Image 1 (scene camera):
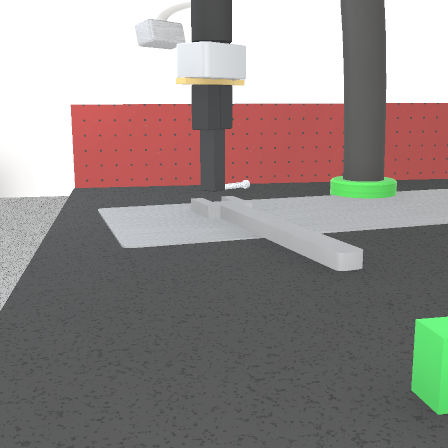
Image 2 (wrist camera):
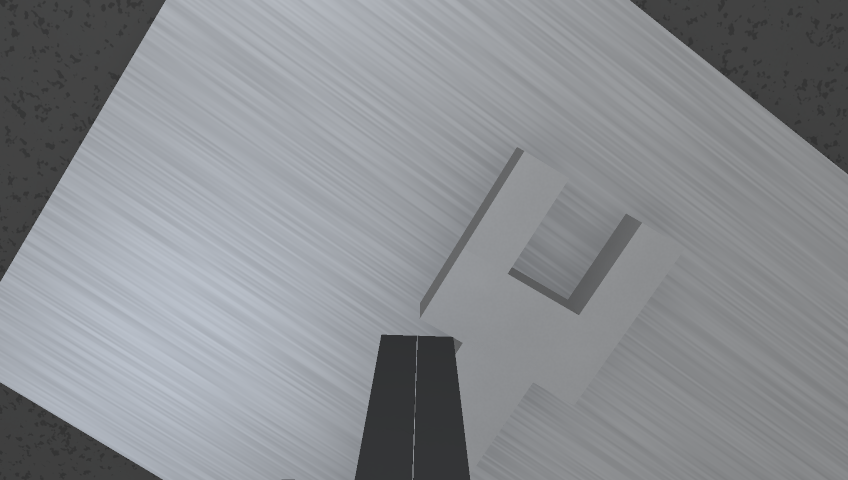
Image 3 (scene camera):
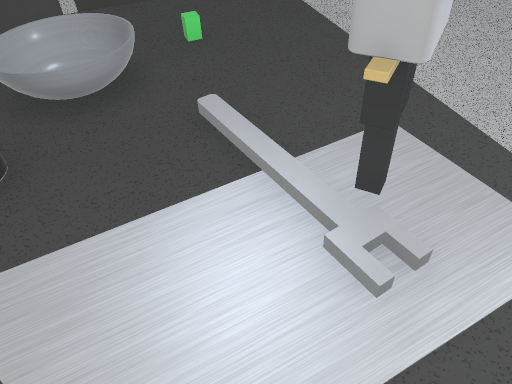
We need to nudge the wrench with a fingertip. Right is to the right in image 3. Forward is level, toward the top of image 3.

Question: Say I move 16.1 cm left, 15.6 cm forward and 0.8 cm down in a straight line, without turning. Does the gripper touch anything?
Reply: No
